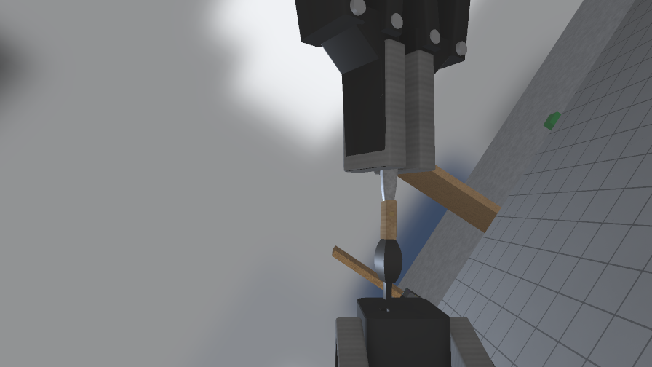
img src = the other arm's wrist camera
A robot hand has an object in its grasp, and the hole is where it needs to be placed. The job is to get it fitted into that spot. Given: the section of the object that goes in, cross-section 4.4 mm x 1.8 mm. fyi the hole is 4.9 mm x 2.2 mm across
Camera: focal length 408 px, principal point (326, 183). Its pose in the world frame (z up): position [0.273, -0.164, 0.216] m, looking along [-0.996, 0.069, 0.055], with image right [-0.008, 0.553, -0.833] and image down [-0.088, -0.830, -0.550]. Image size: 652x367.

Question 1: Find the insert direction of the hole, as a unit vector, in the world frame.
[0.00, -0.83, -0.55]
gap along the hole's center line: 0.0018 m
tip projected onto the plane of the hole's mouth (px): (387, 305)
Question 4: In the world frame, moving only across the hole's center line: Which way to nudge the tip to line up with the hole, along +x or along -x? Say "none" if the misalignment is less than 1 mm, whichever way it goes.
+x
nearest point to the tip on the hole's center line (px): (384, 303)
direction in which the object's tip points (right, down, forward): [-0.03, 0.99, -0.12]
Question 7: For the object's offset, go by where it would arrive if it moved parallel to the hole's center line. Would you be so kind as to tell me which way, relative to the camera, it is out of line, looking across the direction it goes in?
Away from the camera
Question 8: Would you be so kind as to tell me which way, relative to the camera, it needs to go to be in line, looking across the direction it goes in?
Toward the camera
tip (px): (387, 299)
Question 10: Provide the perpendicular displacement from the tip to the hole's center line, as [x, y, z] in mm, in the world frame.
[5.9, -0.9, 1.4]
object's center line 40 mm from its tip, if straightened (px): (385, 172)
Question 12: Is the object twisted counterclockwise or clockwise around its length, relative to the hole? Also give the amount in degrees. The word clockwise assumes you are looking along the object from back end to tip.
Unclear from this view: somewhere between 1 deg clockwise and 32 deg counterclockwise. A closer look or another angle would help.
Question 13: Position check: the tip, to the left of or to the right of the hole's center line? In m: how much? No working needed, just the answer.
right, 0.0009 m
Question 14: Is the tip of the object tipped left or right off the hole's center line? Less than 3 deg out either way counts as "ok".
ok
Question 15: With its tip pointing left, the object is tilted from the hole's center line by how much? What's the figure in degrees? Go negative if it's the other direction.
+1
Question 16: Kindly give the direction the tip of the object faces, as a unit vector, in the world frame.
[0.03, -0.85, -0.53]
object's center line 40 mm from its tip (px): (388, 172)
